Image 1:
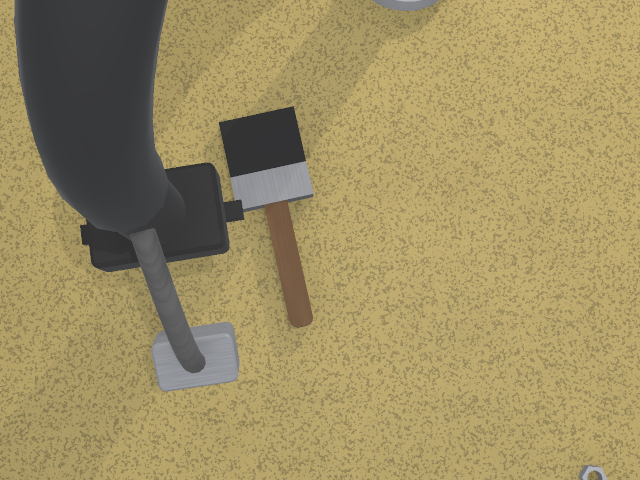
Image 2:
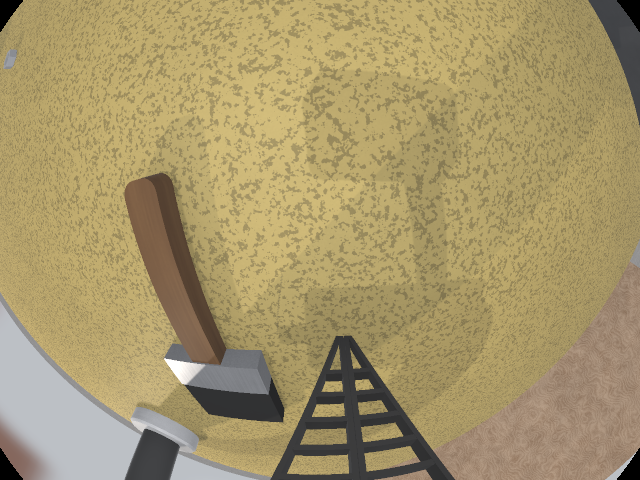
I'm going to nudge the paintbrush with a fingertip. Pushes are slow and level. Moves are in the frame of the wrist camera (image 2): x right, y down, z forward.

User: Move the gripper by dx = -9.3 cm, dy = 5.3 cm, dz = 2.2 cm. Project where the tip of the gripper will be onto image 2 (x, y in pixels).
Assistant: (196, 386)

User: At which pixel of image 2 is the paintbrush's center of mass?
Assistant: (213, 363)

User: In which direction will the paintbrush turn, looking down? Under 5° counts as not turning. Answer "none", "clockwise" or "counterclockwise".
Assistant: clockwise
